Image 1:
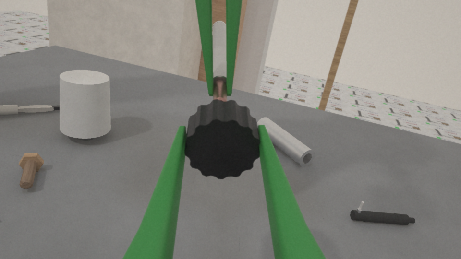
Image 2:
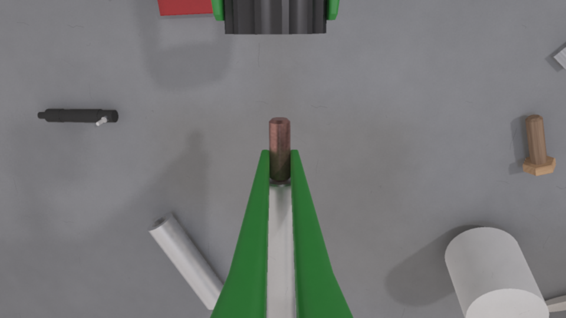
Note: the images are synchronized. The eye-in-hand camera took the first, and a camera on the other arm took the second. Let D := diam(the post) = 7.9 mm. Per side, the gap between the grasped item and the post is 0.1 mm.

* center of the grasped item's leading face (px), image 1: [222, 129]
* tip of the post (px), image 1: [220, 104]
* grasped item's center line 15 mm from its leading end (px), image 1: [222, 148]
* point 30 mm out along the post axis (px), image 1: [220, 135]
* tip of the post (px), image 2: [279, 118]
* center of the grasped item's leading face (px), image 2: [275, 33]
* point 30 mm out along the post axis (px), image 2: [278, 32]
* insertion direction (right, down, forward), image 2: [0.01, 0.95, 0.30]
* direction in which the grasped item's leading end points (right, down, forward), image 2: [0.01, 0.95, 0.30]
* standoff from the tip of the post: 2.97 cm
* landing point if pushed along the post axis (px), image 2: [276, 120]
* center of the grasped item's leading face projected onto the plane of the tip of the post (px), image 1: [221, 98]
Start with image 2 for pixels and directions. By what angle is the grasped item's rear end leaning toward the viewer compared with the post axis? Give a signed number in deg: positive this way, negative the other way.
0
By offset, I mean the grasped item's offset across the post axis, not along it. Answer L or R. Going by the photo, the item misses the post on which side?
L
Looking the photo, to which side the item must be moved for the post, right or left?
Right
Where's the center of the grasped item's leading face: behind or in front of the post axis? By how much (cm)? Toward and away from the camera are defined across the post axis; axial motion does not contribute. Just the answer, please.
in front, 0.36 cm
